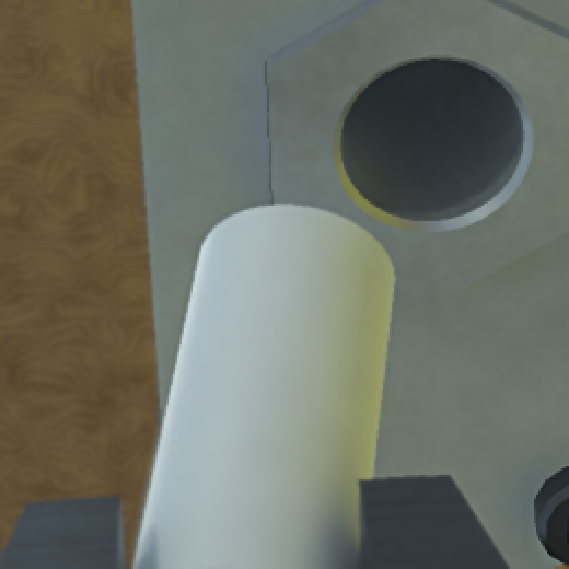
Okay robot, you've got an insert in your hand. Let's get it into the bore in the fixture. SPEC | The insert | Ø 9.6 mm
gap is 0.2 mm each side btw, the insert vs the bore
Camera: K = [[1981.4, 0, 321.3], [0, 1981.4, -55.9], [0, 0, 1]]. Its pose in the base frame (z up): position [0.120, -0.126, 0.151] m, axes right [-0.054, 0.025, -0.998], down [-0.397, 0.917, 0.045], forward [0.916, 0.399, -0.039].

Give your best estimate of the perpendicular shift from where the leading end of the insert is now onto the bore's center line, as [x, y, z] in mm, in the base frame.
[0.0, -0.1, -7.9]

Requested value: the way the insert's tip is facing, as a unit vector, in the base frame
[0.95, -0.28, -0.17]

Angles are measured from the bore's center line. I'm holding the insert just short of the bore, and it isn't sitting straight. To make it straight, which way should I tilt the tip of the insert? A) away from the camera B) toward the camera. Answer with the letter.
A

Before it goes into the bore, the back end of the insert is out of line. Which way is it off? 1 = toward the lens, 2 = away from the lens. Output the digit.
2

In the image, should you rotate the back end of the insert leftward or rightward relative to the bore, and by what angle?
Rightward, 12°

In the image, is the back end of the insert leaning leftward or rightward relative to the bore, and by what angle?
Leftward, 12°

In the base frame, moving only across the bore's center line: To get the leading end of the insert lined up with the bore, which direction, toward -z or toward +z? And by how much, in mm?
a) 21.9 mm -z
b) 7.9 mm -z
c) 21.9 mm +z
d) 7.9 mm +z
b

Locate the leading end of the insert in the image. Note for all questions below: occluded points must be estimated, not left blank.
(296, 272)

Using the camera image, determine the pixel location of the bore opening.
(433, 145)

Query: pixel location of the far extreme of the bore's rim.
(443, 224)

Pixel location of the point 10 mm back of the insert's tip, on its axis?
(269, 442)

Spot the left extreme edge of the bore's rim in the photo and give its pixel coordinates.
(341, 159)

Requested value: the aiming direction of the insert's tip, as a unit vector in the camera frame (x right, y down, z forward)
[0.11, -0.64, 0.76]

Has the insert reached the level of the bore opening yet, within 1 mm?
No

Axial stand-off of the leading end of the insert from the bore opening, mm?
11.7 mm

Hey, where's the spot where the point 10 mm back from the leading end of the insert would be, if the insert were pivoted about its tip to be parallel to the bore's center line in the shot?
(306, 397)

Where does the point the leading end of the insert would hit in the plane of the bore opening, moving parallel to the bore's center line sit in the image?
(287, 154)
